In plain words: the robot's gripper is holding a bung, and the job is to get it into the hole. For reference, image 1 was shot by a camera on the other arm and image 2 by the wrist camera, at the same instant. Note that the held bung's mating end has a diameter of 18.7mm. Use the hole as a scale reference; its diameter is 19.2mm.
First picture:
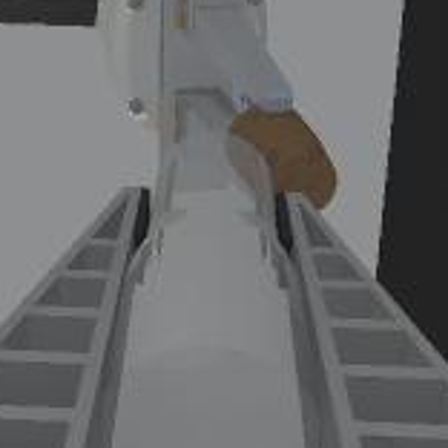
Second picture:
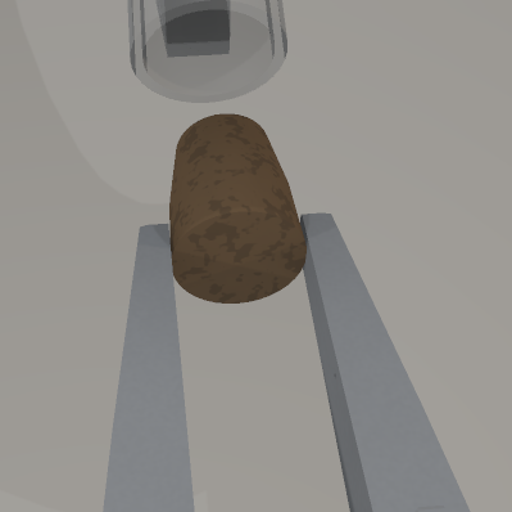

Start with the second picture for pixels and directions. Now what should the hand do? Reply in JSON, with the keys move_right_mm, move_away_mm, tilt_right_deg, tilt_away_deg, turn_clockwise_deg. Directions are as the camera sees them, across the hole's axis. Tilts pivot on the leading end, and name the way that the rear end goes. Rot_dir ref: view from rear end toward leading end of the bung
{"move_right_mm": -0.8, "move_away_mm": -18.8, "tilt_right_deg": -2, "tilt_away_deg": 16, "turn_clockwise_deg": 0}
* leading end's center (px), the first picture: x=303, y=186
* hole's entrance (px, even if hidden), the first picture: x=213, y=182
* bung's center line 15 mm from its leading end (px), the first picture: x=278, y=156
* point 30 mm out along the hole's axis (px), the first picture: x=215, y=123
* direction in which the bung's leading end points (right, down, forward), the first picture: [0.23, 0.39, -0.89]
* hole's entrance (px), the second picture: x=208, y=55
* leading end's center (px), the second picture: x=222, y=150
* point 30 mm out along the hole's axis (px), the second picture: x=224, y=240
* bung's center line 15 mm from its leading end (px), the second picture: x=232, y=216
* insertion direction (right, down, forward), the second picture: [-0.05, -0.92, 0.39]
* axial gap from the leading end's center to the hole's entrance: 4 mm
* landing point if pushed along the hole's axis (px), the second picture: x=220, y=128
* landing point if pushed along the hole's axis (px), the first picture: x=305, y=196
